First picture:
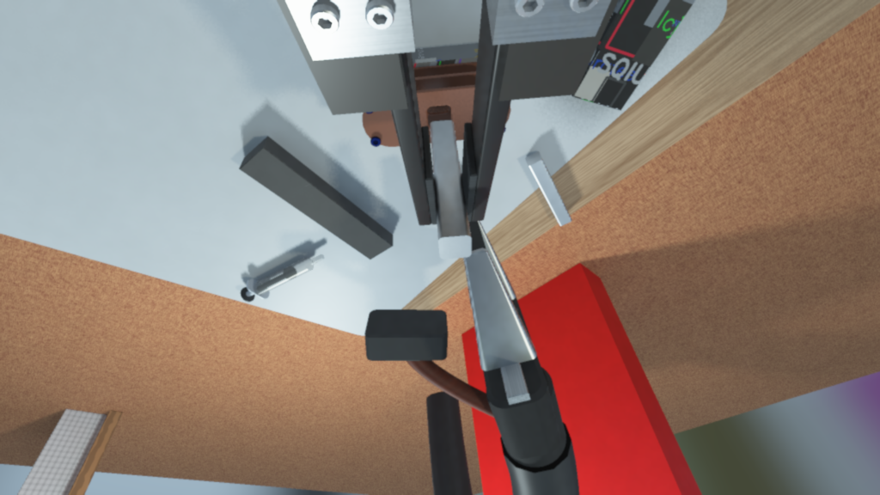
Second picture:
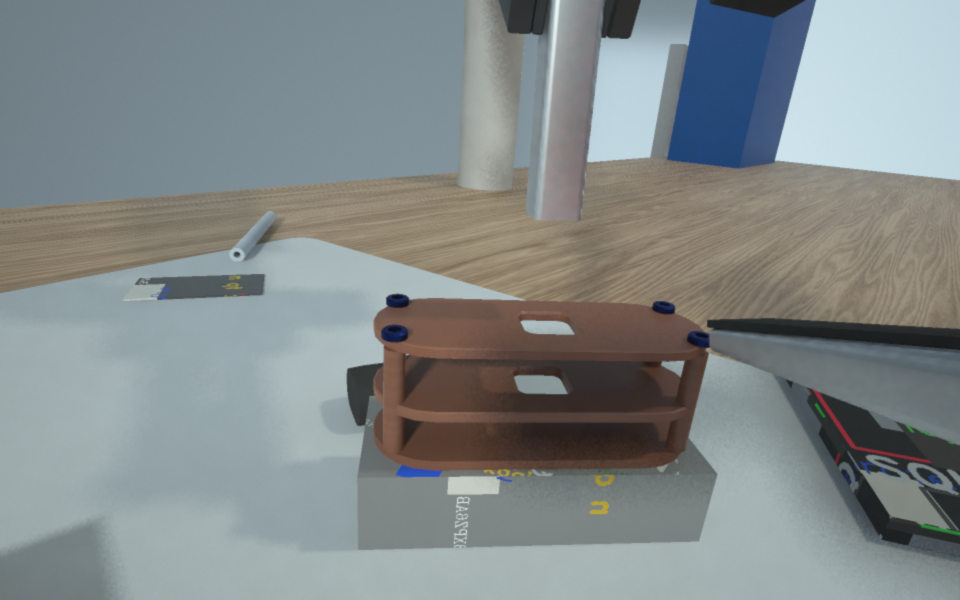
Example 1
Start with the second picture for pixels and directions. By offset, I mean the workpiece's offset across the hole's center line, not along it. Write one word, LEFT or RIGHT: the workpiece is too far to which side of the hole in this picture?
LEFT
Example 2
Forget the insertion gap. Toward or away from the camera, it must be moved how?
Toward the camera
